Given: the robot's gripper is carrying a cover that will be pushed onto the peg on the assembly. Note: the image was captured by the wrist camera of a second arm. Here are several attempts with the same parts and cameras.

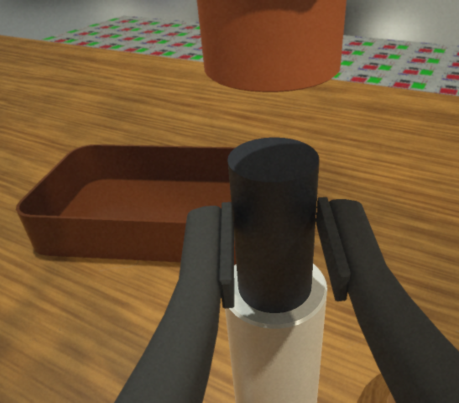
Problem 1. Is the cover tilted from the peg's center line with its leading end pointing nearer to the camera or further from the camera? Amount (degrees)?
Further, 2°
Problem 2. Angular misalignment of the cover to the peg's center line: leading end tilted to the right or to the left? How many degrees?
0°
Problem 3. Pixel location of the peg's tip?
(273, 157)
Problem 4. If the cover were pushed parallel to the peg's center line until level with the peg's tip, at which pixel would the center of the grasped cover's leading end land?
(273, 157)
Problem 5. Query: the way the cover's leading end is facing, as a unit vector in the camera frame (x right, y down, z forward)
[0.02, 0.80, 0.60]

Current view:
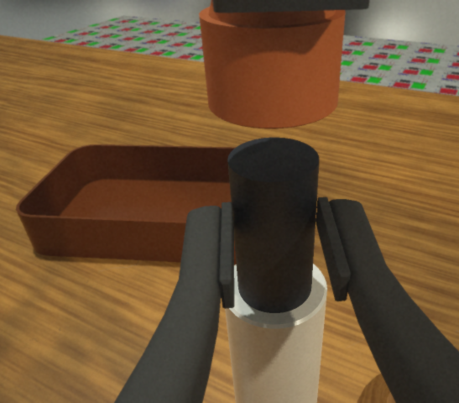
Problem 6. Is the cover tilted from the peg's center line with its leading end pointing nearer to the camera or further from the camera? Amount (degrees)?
0°
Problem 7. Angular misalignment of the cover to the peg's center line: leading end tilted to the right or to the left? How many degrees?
0°
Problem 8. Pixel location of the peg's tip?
(273, 157)
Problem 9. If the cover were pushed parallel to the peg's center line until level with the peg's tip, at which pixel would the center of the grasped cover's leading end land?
(273, 157)
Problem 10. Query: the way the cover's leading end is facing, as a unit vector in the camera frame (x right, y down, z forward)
[0.02, 0.82, 0.57]

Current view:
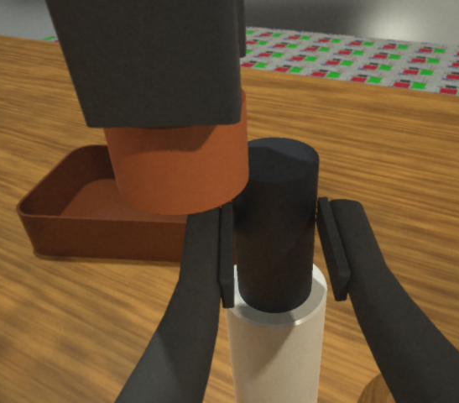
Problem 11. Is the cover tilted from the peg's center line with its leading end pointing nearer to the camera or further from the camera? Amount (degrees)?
0°
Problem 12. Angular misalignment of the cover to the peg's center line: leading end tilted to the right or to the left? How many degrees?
Left, 1°
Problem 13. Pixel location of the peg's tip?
(273, 157)
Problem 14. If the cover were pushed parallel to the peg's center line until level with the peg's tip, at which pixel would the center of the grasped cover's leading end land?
(185, 179)
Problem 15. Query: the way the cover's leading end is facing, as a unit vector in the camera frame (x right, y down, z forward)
[0.01, 0.82, 0.57]

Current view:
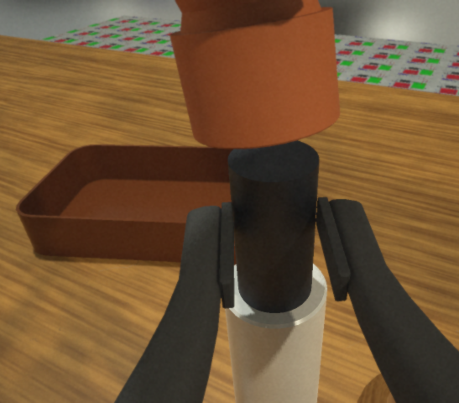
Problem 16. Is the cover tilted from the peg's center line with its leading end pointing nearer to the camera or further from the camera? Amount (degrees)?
Nearer, 8°
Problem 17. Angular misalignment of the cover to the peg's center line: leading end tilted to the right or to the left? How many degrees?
Right, 7°
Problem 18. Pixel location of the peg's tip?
(273, 157)
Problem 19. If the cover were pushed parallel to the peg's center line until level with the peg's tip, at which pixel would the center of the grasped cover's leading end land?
(267, 187)
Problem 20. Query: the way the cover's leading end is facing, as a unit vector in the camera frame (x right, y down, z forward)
[0.15, 0.89, 0.44]

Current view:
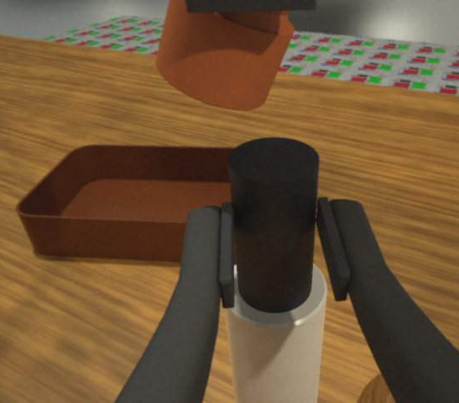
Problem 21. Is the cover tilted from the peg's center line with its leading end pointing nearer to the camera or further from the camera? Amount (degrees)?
Further, 4°
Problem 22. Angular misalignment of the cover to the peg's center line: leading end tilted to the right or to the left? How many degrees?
Left, 22°
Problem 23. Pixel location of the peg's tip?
(273, 157)
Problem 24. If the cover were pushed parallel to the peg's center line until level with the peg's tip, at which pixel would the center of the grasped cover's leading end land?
(217, 132)
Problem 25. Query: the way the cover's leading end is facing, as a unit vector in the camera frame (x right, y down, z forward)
[-0.36, 0.74, 0.56]

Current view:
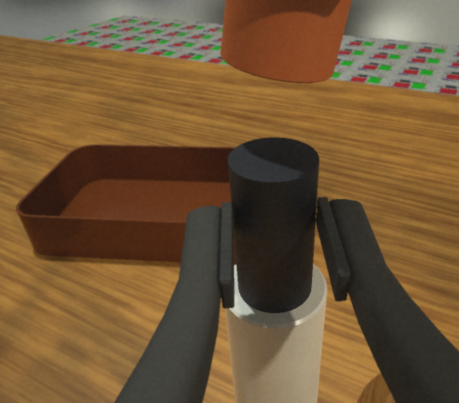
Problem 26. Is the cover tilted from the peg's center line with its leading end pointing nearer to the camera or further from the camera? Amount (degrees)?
Nearer, 1°
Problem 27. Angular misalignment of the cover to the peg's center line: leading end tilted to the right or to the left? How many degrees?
Left, 10°
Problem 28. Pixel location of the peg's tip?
(273, 157)
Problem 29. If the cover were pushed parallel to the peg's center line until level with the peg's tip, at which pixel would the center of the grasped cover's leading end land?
(277, 127)
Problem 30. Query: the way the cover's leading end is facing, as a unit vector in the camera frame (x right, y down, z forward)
[-0.16, 0.82, 0.55]

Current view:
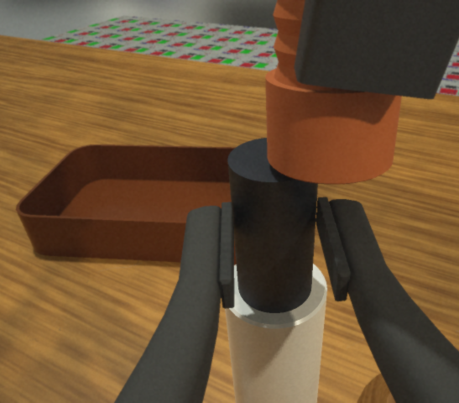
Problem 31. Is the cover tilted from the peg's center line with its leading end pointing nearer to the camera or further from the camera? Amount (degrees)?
Nearer, 5°
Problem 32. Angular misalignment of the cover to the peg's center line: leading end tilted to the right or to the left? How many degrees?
Right, 1°
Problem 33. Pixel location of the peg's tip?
(273, 157)
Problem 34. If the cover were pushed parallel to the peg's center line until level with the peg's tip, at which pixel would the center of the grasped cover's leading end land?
(328, 164)
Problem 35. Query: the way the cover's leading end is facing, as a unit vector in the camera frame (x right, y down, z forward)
[0.03, 0.87, 0.49]

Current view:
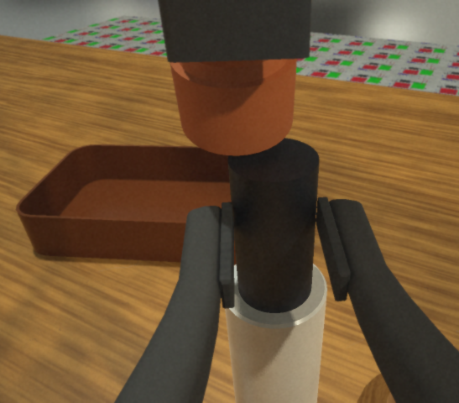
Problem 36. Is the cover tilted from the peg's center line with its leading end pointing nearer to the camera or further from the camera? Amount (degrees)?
Further, 14°
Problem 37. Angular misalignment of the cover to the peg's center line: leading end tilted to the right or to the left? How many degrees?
Left, 1°
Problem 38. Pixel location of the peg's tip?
(273, 157)
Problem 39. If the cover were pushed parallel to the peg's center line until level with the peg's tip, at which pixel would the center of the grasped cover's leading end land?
(238, 137)
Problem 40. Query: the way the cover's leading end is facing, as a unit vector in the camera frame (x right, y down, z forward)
[0.00, 0.66, 0.75]
